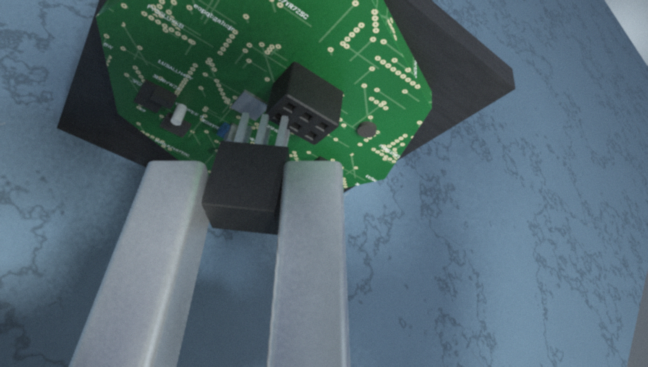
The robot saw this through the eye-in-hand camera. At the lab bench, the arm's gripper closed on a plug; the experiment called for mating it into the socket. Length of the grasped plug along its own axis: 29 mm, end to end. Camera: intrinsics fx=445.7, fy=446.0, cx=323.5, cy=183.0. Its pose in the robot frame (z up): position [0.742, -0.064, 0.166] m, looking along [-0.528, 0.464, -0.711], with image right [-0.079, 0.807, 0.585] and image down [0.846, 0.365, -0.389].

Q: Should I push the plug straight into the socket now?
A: Not yet. Turn the plug 37° clockwise, as seen from its tail end. Move the plug 8.6 mm to the right and 2.3 mm toward the viewer. Then push it straight in.
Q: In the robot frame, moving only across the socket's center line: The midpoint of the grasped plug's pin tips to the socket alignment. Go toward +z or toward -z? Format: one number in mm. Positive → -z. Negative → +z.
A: -5.5
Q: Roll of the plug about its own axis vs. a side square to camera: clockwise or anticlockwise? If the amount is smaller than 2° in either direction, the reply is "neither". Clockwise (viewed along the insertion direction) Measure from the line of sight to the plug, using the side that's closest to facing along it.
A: anticlockwise
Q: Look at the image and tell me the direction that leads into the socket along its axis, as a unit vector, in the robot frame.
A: [-1.00, 0.06, 0.00]
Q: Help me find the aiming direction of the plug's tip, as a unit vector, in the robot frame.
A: [-1.00, 0.06, 0.00]
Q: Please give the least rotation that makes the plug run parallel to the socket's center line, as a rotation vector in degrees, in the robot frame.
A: [0, 0, 0]
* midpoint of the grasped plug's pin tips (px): [266, 123]
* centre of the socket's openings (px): [301, 122]
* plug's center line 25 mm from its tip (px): [245, 204]
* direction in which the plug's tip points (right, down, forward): [0.12, -0.82, 0.55]
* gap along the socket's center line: 1.1 mm
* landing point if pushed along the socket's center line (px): [267, 119]
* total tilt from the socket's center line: 0°
